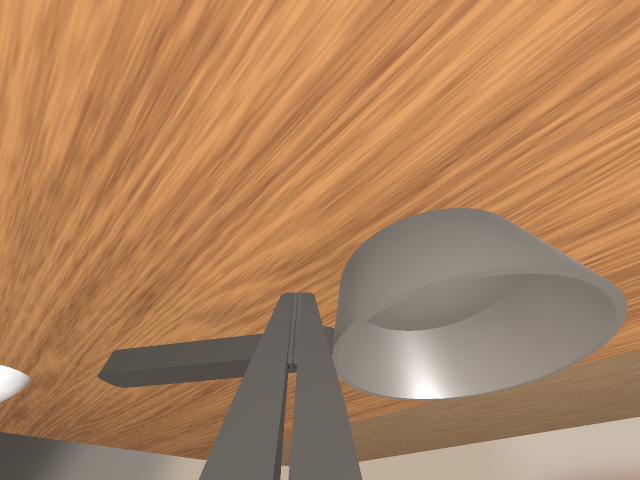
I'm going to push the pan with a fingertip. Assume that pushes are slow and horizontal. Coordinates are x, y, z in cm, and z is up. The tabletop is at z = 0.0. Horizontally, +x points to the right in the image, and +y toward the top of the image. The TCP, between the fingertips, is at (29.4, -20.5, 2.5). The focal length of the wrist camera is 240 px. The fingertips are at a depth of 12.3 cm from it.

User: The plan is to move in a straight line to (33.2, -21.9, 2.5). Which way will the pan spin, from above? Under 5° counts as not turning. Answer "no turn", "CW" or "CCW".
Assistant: no turn

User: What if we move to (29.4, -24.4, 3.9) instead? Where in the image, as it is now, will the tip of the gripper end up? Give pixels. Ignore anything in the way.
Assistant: (300, 357)

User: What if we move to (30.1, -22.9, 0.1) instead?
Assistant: (313, 288)

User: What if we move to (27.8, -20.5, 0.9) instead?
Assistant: (271, 273)

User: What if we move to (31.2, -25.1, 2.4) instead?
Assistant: (329, 338)
